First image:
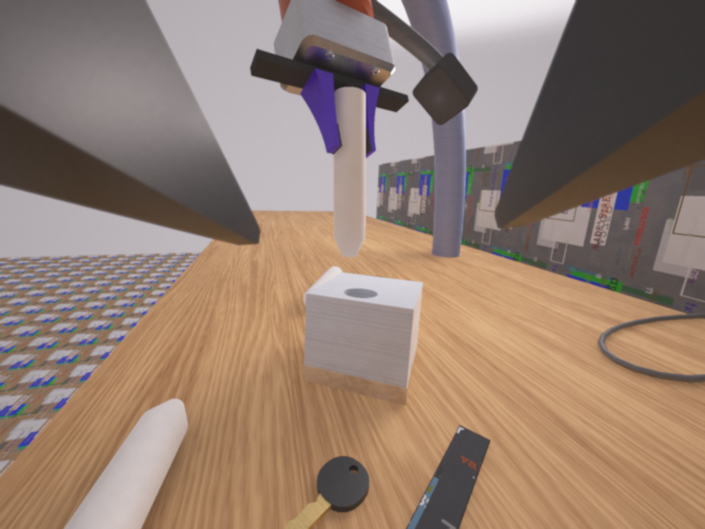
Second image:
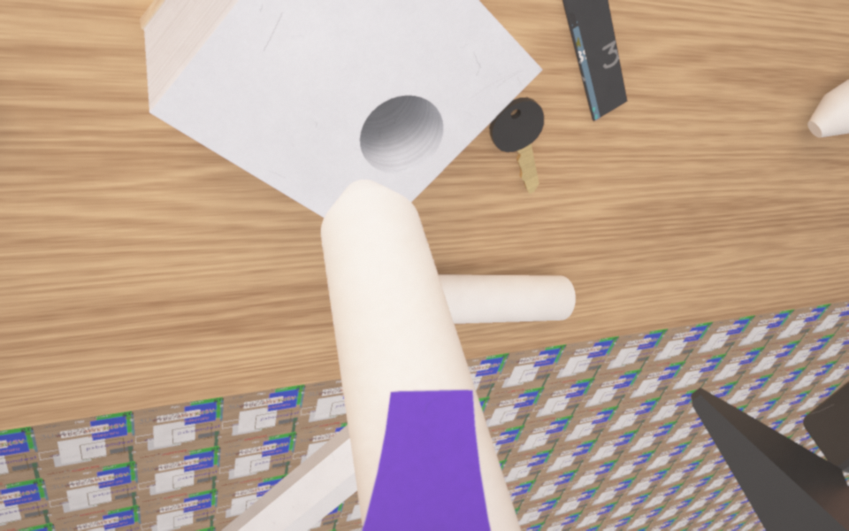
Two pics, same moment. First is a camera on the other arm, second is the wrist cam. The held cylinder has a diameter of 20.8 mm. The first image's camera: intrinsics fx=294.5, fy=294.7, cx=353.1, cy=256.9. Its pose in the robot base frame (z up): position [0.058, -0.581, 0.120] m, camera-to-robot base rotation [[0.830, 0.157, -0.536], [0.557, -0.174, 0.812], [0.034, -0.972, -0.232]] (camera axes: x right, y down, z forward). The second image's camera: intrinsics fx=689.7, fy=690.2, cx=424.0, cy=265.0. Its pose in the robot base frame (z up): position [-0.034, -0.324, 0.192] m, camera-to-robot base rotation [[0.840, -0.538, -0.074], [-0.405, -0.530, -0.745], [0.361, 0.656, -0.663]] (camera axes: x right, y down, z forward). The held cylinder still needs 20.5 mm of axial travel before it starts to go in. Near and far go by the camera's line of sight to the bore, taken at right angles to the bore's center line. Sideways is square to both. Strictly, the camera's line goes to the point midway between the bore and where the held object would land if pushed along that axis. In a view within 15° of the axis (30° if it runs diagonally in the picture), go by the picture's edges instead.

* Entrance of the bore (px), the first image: (360, 292)
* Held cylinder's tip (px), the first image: (349, 256)
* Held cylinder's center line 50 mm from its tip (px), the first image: (349, 180)
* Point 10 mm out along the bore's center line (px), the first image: (361, 277)
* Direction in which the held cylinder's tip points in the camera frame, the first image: [0.00, 1.00, 0.06]
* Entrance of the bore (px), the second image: (402, 135)
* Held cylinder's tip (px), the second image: (363, 196)
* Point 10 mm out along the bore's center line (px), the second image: (414, 156)
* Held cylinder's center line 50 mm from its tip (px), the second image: (402, 366)
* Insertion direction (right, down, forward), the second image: [-0.31, -0.63, 0.71]
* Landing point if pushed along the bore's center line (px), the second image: (341, 148)
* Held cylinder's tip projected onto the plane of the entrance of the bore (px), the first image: (347, 286)
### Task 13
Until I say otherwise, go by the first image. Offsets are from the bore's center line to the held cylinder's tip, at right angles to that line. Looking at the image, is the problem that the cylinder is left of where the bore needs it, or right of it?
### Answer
It's left of it.
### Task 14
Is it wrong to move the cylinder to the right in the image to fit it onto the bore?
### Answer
No
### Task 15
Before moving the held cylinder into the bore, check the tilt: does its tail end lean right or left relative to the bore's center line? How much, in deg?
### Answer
Left, 3.3°
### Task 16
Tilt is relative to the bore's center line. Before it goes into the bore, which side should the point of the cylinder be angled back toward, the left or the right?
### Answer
It should be angled back toward the left.
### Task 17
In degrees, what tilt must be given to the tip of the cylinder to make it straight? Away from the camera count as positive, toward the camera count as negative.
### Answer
+6.0°
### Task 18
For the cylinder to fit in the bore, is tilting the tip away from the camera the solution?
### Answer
Yes
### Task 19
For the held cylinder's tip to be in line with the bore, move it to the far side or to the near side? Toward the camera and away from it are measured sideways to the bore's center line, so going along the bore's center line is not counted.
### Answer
Near side
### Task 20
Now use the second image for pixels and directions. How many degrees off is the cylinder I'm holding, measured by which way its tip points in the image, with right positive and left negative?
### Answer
6.4°
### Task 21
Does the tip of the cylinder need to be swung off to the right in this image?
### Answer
No.
